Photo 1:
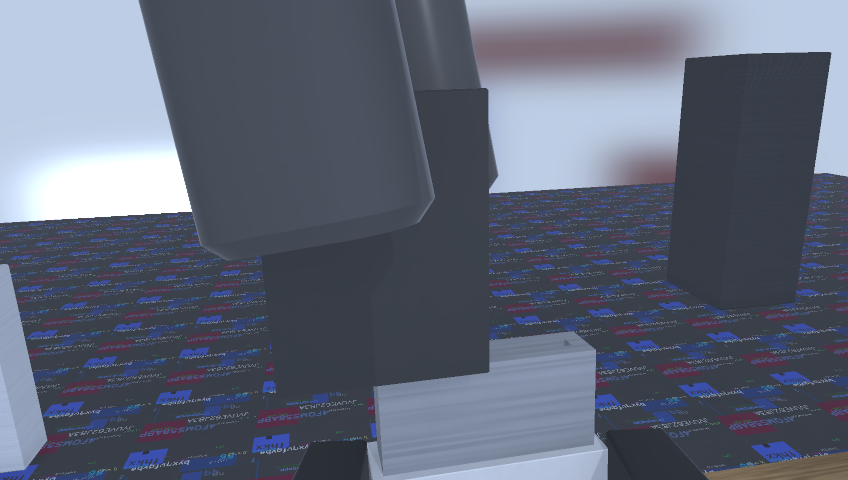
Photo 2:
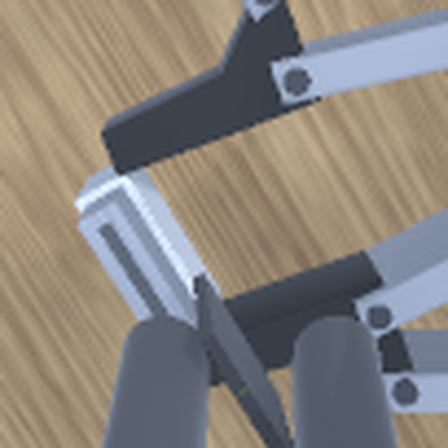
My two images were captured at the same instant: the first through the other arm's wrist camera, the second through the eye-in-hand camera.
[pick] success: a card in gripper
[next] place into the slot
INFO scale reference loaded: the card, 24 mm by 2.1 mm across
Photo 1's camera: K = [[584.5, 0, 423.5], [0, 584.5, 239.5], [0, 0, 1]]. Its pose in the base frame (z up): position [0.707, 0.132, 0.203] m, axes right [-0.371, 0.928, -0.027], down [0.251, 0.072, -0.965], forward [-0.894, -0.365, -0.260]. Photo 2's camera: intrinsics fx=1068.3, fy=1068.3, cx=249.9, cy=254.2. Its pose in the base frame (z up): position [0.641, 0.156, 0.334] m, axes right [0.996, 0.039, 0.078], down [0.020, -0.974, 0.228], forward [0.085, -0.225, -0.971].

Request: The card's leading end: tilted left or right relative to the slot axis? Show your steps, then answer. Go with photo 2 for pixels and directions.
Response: Leading end at (236, 336)
30 mm back along its center line: (252, 406)
If it were straight, that would be at (241, 412)
The difference has a component of 10.4 px right
At about 7.5 px/mm, that's 10.4 / 7.5 = 1.4 mm
Its rear end leans asin(1.4 / 30) = 3° that way, so its leading end points left
Answer: left

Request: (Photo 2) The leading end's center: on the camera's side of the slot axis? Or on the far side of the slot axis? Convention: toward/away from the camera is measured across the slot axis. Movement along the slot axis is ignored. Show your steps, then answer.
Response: Photo 2: leading end at (236, 336), slot at (144, 288)
Photo 1: leading end at (385, 381), slot at (482, 352)
Let g be the gap along the axis, d the offset away from photo 2's camera, and s the offset to the right in photo 2
s ≈ 15.1 mm
In photo 2 it looks 4.6 mm out along the axis: 0.3 g + 0.94 d - 0.14 s = 4.6
In photo 1 it looks -3.3 mm out along the axis: 0.92 g + 0.13 d - 0.37 s = -3.3
Solving: g = 1.5 mm, d = 6.6 mm
Answer: far side

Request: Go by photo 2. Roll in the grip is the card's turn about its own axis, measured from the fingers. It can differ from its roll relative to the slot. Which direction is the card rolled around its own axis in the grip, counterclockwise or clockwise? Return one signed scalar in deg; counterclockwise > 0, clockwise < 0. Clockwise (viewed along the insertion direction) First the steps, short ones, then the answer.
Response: Across its leading end, its midline runs from (230, 340) to (242, 333)
Square in the fingers, that would run from (229, 337) to (242, 336)
So it's rolled about 30° counterclockwise
Answer: +30

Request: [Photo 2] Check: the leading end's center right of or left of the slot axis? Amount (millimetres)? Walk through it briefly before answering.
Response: Leading end at (236, 336), slot at (144, 288)
Gap along the axis ≈ 1.7 mm
Pushed straight in, it lands at (236, 333)
Its miss has a component of 94.2 px right
Scale that way ≈ 6.24 px/mm
Offset = 94.2 / 6.24 = 15.1 mm
Answer: right, 15.1 mm

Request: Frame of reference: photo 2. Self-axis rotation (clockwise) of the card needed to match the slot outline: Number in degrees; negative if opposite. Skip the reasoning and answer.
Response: 0

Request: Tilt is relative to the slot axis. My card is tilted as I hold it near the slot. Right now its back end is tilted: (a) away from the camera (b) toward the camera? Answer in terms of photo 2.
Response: b
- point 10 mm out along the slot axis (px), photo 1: (480, 279)
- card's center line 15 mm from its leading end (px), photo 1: (378, 255)
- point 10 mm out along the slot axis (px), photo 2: (140, 308)
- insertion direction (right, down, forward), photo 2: [-0.04, -0.26, 0.97]
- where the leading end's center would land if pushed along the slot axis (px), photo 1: (386, 395)
